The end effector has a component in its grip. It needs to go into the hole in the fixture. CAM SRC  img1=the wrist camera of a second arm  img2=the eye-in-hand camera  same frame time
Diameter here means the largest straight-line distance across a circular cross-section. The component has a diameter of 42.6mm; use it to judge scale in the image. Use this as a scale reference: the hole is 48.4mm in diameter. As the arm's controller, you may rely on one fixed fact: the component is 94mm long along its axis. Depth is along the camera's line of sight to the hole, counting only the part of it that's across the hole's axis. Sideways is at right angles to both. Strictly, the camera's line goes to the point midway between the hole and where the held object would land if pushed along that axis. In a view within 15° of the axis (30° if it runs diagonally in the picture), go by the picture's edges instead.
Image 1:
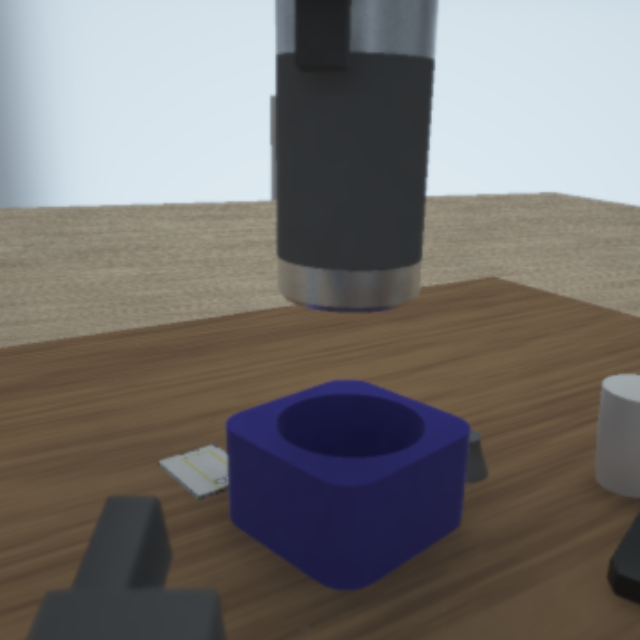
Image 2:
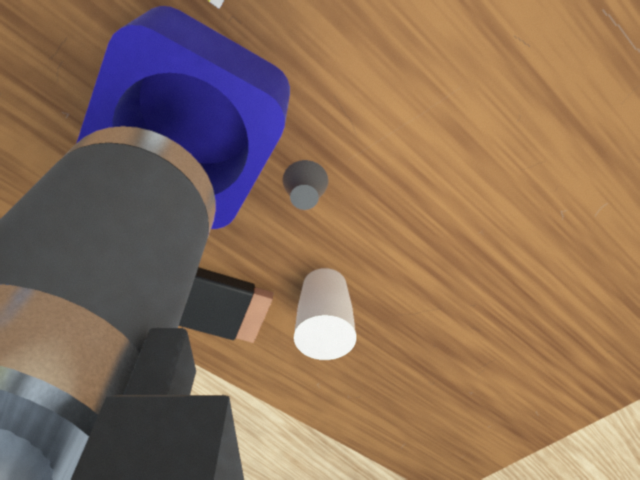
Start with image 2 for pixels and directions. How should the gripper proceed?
It's lined up and straight, so slide it straight in.
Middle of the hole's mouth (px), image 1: (350, 422)
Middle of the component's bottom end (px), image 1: (348, 295)
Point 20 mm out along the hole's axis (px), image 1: (352, 364)
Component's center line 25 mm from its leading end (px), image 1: (350, 211)
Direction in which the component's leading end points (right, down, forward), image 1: [-0.03, 0.93, 0.36]
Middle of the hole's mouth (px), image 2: (181, 140)
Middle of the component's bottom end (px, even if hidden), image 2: (142, 194)
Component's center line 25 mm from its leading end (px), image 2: (111, 245)
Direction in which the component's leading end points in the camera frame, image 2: [0.00, -0.57, 0.82]
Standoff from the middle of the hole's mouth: 42.5 mm
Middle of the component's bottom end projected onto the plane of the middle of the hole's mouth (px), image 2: (178, 136)
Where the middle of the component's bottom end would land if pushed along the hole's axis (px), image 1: (344, 423)
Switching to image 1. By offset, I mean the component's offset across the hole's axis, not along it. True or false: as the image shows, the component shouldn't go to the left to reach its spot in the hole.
True
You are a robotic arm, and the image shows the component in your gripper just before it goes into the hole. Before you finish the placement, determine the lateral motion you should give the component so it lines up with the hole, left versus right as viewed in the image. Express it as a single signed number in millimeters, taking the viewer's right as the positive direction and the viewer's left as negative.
+1.9 mm
